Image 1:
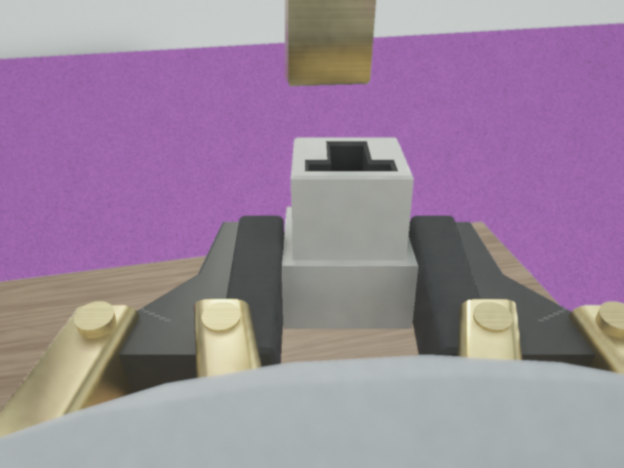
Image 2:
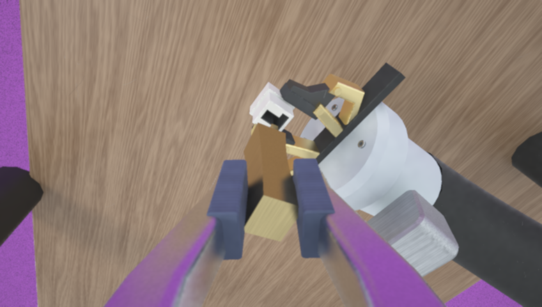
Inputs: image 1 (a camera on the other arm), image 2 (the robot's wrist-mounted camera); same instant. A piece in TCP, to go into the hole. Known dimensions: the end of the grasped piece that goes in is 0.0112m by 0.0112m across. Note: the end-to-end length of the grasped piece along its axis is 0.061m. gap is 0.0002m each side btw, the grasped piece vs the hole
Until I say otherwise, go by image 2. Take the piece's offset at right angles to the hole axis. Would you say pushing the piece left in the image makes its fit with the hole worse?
Yes

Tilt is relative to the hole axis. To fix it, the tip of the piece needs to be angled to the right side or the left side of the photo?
It needs to be angled to the right side.

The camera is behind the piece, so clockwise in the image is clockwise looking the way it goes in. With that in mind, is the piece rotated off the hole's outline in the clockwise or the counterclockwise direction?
It's rotated off in the counterclockwise direction.

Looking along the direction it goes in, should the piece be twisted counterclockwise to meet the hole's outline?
No.

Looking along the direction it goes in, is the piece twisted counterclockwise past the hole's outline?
Yes.

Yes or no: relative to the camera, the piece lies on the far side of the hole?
Yes
